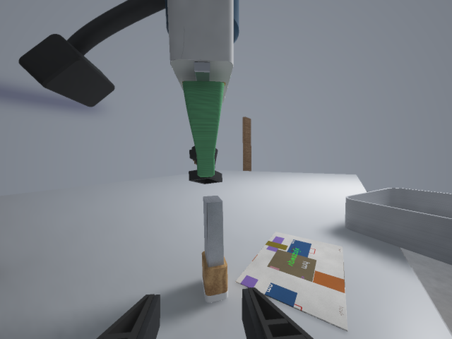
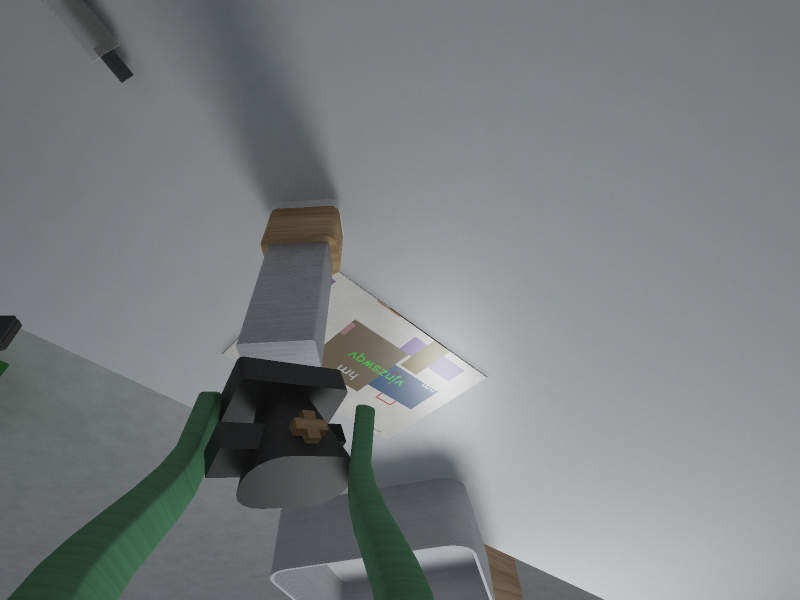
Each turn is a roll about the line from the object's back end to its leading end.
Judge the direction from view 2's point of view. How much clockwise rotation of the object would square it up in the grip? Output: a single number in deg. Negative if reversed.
-23
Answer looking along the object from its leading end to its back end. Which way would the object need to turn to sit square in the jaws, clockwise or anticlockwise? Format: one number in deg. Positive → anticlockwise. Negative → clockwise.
-23
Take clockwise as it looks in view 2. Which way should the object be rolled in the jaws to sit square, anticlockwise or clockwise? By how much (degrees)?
anticlockwise, 23°
